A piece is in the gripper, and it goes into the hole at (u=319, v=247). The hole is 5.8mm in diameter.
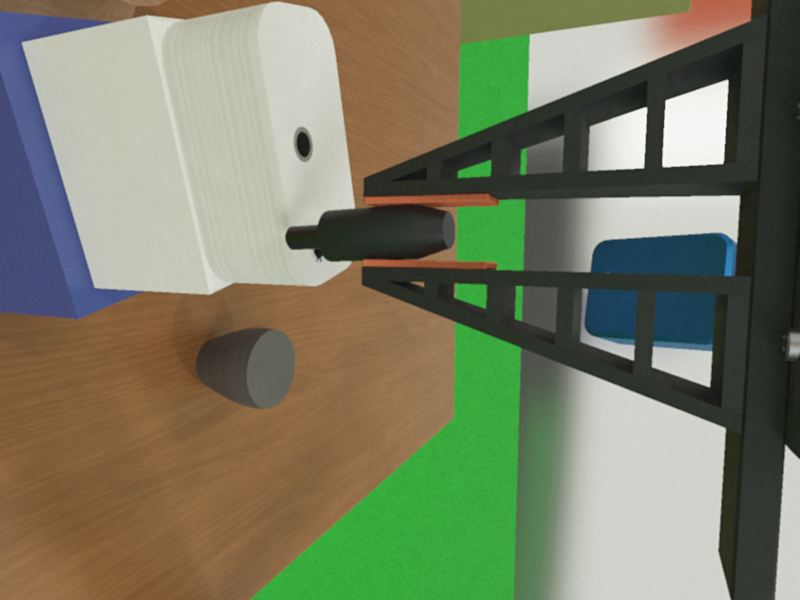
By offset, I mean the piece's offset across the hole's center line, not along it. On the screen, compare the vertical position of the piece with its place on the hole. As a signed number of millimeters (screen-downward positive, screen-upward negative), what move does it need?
+2.1 mm

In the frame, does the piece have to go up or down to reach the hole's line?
It has to go down in the frame.

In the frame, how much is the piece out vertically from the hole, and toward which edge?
2.1 mm, toward the top edge

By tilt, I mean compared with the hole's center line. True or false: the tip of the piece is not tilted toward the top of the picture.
True

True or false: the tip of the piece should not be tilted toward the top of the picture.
False

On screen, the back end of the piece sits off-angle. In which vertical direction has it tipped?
Up

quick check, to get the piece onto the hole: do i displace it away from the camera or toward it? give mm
away from the camera, 16.4 mm

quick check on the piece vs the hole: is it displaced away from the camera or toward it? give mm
toward the camera, 16.4 mm
